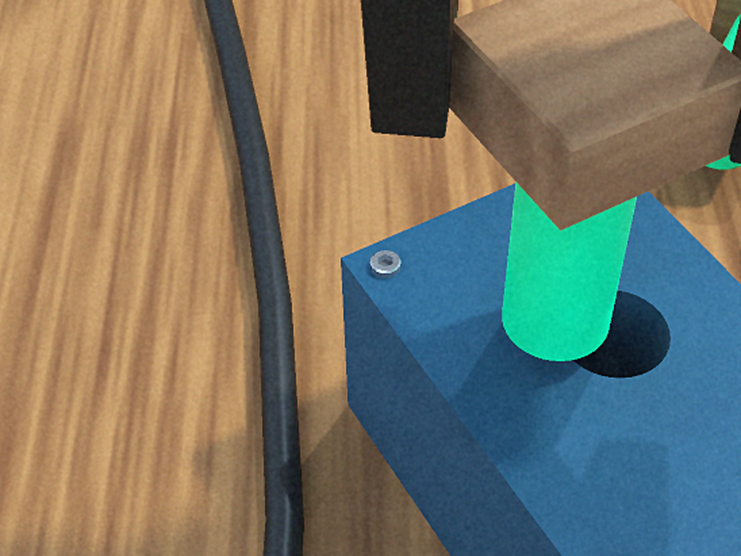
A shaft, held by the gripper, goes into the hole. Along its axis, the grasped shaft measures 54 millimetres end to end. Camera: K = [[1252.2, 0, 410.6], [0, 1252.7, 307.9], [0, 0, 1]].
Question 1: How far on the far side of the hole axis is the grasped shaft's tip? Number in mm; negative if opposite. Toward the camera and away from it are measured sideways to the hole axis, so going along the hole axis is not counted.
-3.2
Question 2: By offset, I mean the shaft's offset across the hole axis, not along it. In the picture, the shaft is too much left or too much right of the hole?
Too much left
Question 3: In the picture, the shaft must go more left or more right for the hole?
More right
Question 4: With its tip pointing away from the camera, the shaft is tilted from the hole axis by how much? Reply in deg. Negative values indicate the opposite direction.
0
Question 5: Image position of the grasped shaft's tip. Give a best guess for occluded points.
(555, 321)
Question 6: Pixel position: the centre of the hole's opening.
(613, 332)
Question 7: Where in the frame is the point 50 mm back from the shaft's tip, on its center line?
(594, 72)
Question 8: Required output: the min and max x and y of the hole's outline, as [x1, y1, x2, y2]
[557, 290, 670, 377]
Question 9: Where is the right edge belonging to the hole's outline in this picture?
(670, 343)
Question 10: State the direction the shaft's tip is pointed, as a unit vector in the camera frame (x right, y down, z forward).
[-0.01, 0.63, 0.77]
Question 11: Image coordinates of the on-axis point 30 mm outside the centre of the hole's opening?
(642, 200)
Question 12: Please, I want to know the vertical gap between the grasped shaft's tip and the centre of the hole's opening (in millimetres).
3.9 mm
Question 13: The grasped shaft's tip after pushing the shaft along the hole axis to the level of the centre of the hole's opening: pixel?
(552, 336)
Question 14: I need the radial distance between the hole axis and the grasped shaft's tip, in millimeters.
9.9 mm
